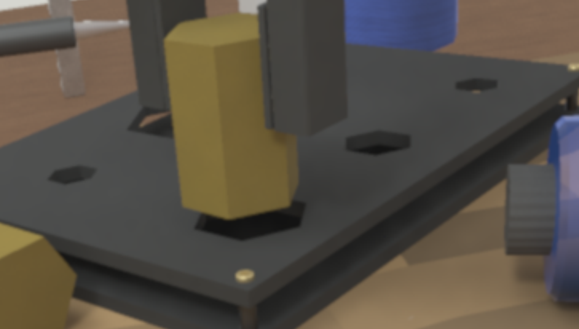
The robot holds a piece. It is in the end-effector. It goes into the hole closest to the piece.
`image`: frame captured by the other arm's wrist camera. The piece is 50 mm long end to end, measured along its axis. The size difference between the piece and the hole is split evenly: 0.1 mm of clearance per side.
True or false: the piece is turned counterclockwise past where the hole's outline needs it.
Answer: False
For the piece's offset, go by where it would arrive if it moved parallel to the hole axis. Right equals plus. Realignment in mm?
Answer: 2 mm
